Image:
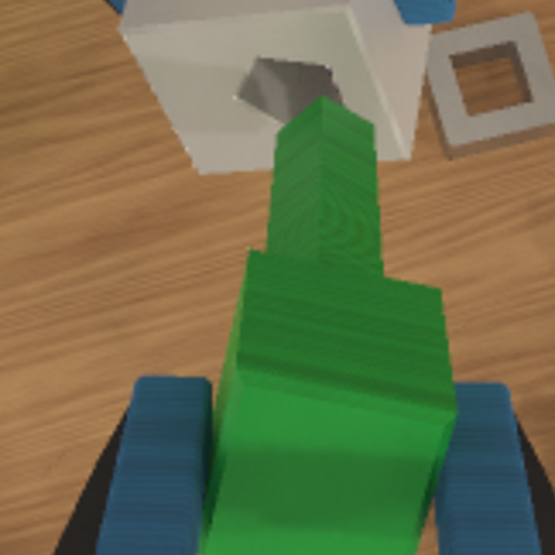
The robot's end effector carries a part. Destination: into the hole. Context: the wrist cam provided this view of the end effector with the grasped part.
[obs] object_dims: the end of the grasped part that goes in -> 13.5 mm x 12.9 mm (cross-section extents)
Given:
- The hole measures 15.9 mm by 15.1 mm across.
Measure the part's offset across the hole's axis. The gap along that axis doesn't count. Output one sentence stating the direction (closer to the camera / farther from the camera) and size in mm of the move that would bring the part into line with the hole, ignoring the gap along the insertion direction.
Move it 2.4 mm farther from the camera.

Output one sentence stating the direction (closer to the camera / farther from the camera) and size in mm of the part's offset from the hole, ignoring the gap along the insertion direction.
The part is 2.4 mm closer to the camera.

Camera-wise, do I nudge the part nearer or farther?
farther

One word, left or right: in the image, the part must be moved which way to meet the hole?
left

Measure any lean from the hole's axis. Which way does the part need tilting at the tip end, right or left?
Right

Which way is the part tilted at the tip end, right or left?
Left

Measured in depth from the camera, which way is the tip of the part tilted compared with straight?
Away from the camera

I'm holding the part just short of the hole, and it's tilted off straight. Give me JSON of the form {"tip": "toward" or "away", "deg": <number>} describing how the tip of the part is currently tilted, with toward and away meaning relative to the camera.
{"tip": "away", "deg": 33}

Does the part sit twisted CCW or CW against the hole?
It sits twisted 27° CW.

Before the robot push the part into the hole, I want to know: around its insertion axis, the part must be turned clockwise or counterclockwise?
Counterclockwise
